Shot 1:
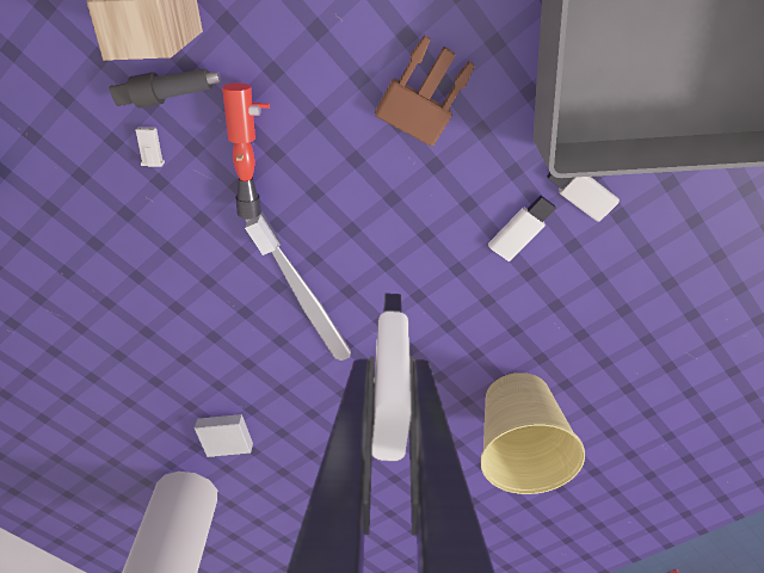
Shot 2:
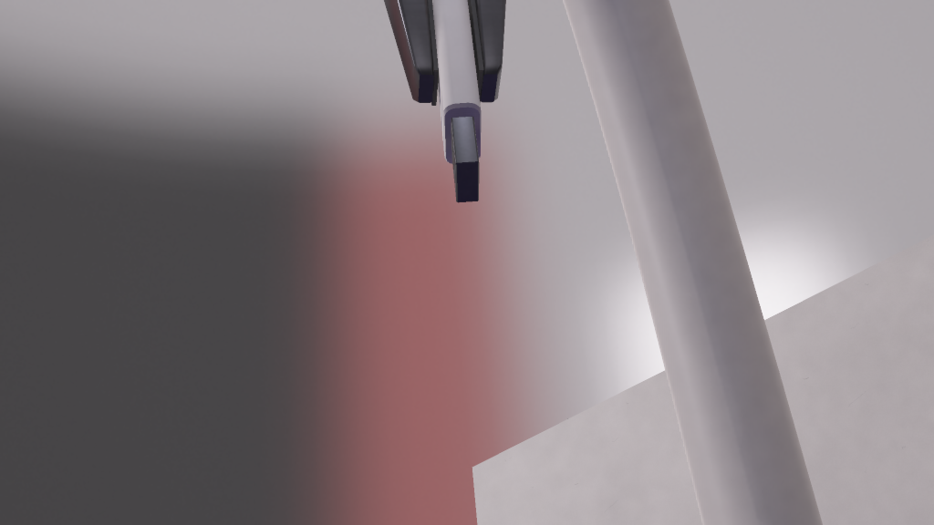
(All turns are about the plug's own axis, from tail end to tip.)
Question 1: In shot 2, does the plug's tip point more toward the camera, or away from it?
toward
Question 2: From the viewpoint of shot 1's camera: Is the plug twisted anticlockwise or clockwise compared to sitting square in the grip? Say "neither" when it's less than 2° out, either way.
clockwise
